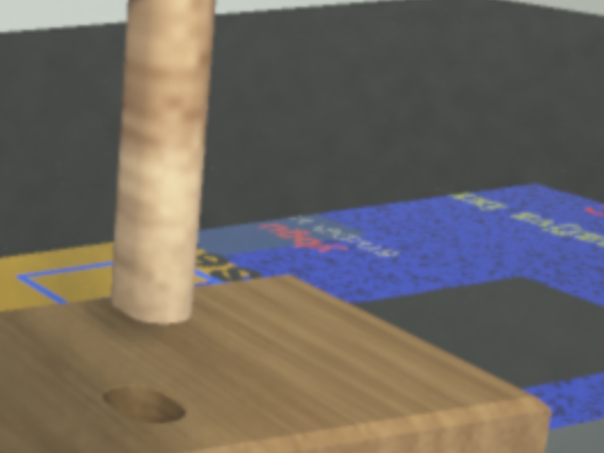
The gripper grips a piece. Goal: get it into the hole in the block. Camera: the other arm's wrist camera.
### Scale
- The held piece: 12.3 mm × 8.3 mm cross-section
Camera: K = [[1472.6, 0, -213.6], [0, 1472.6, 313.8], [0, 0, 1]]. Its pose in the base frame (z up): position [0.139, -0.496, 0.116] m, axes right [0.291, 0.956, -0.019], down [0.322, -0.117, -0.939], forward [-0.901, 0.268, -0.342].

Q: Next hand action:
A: It's lined up and straight, so guide it straight in.
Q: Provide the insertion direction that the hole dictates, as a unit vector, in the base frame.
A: [0.00, 0.00, -1.00]
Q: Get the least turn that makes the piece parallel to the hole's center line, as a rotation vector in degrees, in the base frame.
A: [0, 0, 0]
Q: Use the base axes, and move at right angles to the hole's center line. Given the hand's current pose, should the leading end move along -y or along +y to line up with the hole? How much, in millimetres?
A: -y, 0.1 mm
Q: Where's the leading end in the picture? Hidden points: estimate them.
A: [150, 307]
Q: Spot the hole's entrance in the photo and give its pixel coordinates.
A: [143, 403]
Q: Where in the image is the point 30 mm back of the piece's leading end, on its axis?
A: [165, 79]
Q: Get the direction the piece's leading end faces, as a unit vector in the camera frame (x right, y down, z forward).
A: [0.02, 0.94, 0.34]
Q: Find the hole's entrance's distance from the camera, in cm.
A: 20.3 cm
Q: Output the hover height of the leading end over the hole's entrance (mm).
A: 13.6 mm
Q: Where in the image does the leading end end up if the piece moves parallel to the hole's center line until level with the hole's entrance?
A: [143, 403]
